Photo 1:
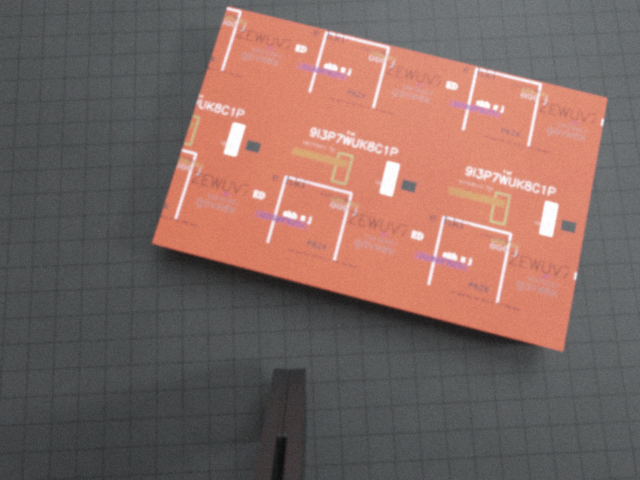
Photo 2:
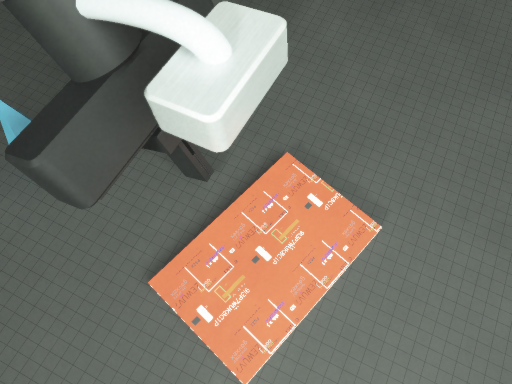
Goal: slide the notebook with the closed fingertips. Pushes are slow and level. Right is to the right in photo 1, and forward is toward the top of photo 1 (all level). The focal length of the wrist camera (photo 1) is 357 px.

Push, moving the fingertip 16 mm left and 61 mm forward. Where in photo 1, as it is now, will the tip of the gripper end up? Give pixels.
[247, 221]

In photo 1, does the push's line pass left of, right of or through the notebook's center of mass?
Left of it

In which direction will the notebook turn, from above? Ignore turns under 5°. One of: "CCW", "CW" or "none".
CW

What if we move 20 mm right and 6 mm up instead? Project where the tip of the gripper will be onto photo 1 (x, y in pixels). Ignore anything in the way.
[352, 403]

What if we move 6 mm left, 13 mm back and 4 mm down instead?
[275, 433]

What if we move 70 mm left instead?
[86, 397]
